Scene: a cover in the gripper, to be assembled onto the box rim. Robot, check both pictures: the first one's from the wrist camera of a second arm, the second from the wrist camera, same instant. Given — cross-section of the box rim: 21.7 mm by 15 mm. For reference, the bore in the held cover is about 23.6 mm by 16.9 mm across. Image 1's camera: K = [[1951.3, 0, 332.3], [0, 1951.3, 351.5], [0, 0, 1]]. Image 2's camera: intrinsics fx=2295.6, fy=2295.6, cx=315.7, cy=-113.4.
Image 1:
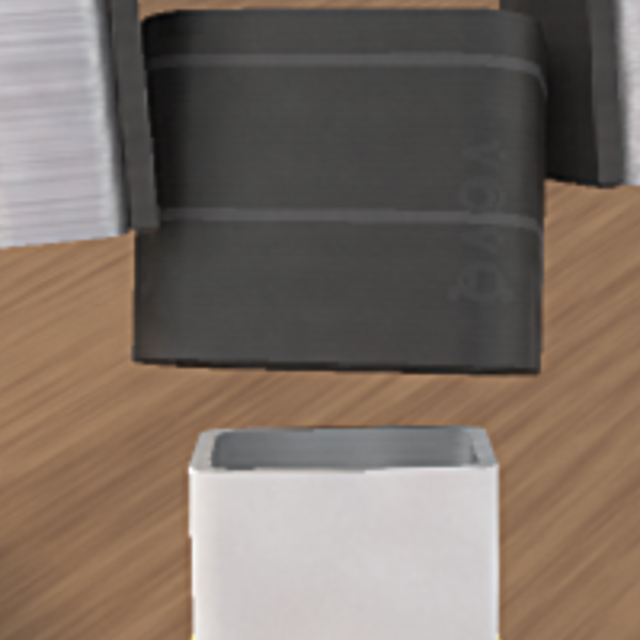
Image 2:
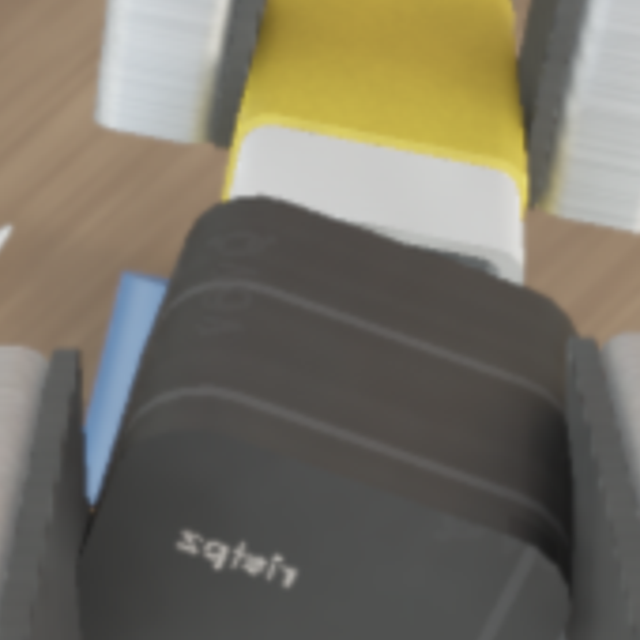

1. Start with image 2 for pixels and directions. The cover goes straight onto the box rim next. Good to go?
No. Swing the cover's tail end 4 deg right and 11 deg towards the camera, pivoting on its leading end. Roll it 9 deg counterclockwise, as seen from its tail end. Then push it straight on.
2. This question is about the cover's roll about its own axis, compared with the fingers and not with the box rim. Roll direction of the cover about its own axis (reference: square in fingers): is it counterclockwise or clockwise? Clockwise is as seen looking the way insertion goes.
clockwise
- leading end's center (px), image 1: (341, 369)
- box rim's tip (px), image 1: (343, 447)
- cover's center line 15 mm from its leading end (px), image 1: (347, 163)
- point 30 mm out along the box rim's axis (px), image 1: (337, 31)
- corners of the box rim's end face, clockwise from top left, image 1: (201, 428), (483, 425), (499, 469), (186, 473)
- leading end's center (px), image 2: (356, 358)
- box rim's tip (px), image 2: (359, 320)
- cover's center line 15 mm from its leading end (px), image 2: (329, 507)
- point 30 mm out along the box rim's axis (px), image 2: (340, 553)
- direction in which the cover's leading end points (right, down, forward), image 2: [0.13, -0.45, 0.88]
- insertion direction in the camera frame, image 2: [0.06, -0.28, 0.96]
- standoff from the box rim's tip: 6 mm
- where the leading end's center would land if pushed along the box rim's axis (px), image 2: (359, 320)
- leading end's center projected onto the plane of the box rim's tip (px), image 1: (342, 447)
